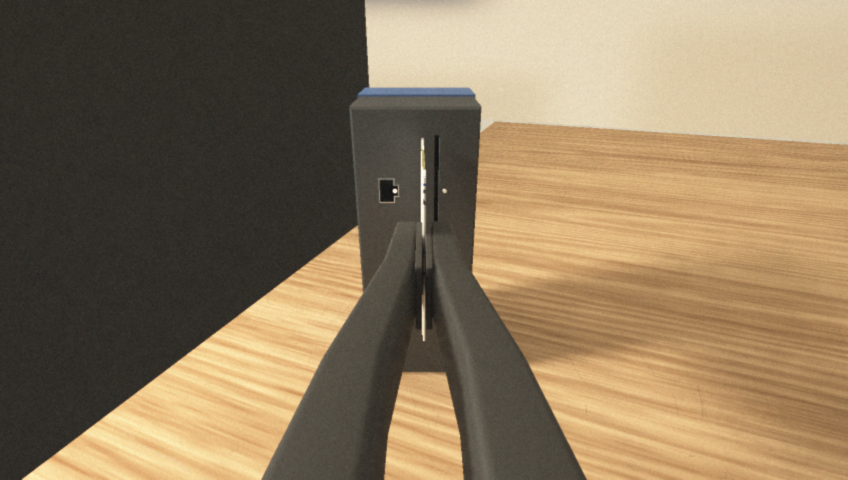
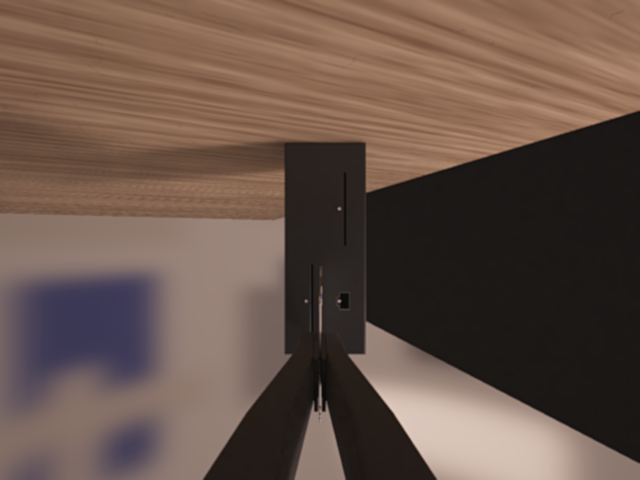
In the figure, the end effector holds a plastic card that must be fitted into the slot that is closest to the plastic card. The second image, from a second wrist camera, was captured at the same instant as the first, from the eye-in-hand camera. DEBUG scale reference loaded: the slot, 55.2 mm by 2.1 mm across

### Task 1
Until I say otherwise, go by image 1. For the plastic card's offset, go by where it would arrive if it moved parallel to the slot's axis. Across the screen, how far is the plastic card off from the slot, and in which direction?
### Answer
7.0 mm to the left
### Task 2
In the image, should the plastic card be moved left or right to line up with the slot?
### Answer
Right
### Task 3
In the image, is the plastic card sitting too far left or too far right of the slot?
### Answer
Left
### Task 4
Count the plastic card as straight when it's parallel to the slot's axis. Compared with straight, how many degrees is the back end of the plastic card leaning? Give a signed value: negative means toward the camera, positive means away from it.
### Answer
-5°
